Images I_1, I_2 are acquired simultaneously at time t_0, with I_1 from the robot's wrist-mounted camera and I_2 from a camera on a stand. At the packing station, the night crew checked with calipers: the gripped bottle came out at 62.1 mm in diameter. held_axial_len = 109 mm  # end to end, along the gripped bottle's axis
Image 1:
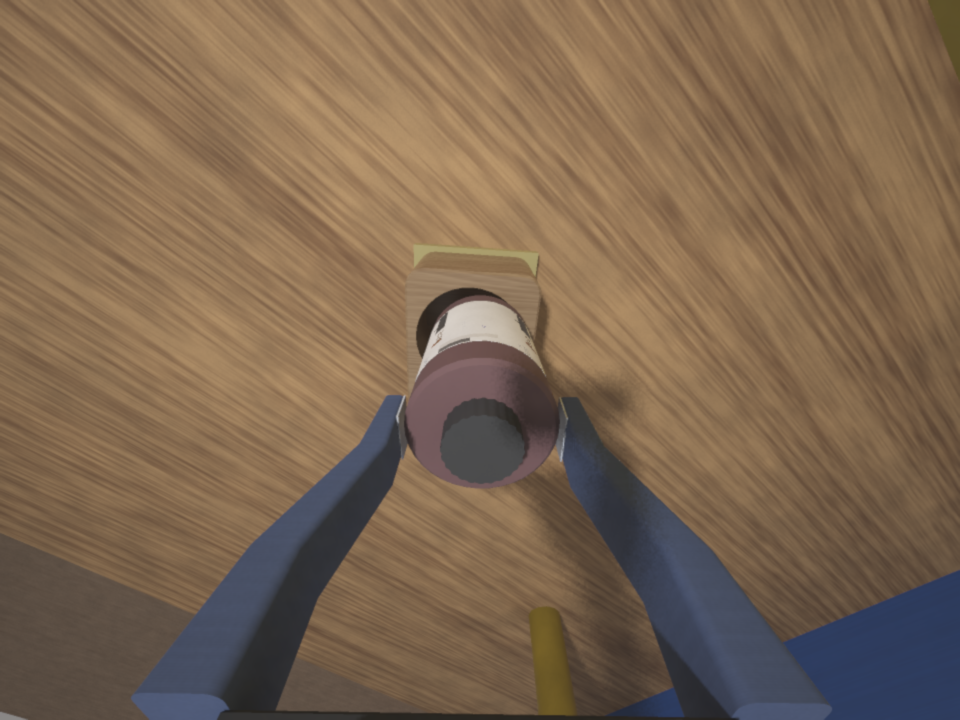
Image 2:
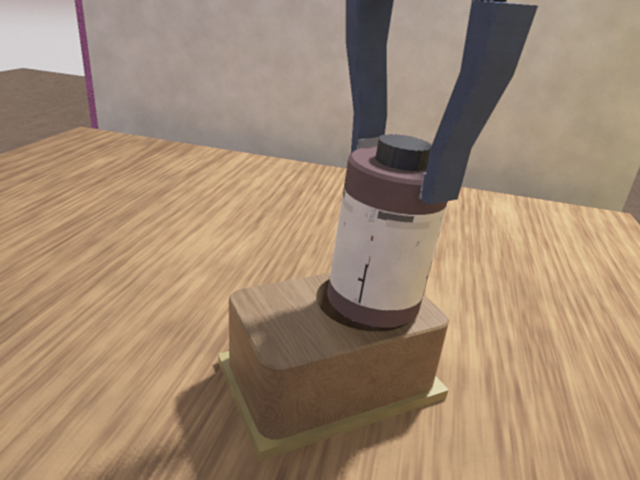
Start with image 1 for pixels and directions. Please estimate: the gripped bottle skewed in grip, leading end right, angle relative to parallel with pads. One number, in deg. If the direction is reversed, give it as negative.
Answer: -1
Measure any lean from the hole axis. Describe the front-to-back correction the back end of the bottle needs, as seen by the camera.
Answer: Leaning away from the camera
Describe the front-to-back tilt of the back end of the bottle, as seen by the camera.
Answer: Leaning toward the camera
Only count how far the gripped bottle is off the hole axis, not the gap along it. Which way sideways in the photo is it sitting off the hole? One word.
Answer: right
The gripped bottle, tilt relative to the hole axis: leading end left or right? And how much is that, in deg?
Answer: left, 1 degree
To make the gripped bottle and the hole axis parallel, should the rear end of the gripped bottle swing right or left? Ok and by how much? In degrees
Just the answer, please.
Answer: left, 1 degree
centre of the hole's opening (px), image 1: (469, 339)
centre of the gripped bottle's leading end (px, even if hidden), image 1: (480, 342)
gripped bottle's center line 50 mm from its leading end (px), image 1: (480, 377)
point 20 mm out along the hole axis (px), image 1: (468, 353)
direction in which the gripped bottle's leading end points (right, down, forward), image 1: [-0.01, -0.41, 0.91]
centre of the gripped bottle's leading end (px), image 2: (372, 300)
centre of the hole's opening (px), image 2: (366, 299)
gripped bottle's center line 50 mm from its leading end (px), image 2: (386, 234)
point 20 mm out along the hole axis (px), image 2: (370, 274)
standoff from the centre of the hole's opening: 3.8 mm
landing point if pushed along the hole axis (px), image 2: (372, 305)
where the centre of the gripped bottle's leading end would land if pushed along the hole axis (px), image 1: (480, 340)
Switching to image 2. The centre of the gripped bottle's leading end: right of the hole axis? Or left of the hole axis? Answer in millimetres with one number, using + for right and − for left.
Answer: 4.4
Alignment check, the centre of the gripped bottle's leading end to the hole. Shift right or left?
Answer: left
